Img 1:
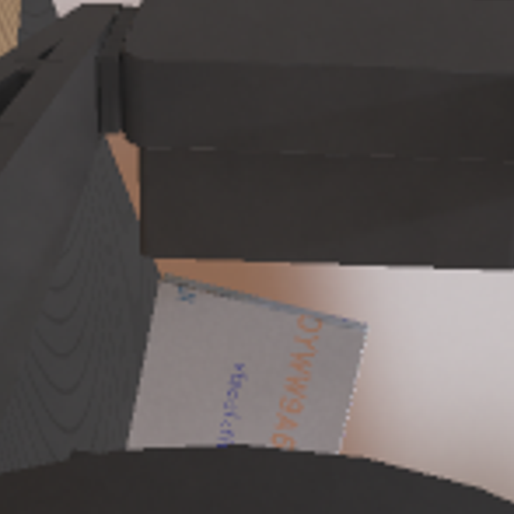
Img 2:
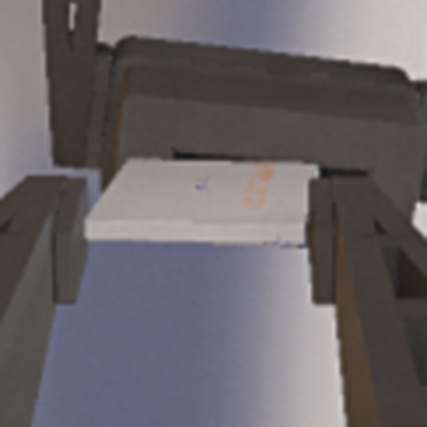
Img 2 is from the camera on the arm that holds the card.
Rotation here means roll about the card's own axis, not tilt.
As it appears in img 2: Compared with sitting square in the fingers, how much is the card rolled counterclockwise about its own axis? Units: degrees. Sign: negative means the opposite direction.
0
